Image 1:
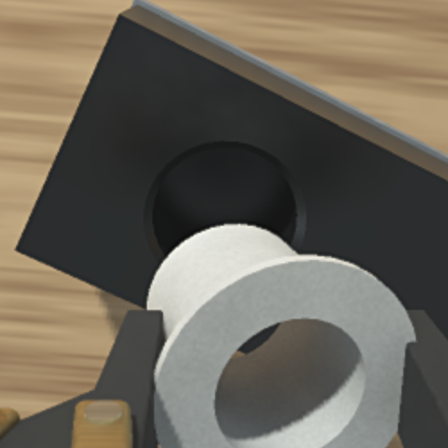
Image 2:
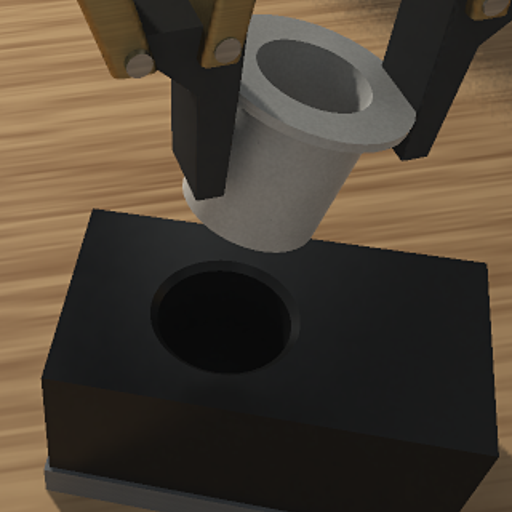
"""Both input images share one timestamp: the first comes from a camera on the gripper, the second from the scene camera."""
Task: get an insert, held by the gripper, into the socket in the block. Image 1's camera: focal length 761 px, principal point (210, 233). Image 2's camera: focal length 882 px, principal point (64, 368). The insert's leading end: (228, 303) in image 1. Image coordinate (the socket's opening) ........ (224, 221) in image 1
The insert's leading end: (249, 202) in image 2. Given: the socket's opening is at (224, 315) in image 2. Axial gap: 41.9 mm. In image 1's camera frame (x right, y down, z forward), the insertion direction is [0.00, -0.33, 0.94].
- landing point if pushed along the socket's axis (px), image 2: (227, 321)

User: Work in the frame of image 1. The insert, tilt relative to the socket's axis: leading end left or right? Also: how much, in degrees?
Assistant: left, 15.6°

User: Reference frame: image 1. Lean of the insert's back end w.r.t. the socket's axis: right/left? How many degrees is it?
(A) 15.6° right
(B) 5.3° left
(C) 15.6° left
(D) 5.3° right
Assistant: A
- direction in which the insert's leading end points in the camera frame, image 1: [-0.27, -0.32, 0.91]

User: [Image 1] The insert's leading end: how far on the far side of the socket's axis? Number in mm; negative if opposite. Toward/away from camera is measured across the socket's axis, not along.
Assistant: 2.3
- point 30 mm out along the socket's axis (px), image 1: (227, 267)
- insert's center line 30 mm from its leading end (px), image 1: (285, 382)

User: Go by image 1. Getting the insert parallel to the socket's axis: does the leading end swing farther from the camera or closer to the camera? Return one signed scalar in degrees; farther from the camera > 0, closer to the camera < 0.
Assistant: 1.2
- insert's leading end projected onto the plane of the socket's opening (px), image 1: (224, 230)

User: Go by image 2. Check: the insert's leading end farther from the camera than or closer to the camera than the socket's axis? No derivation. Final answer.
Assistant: closer

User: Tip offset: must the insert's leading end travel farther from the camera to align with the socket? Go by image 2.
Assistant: yes
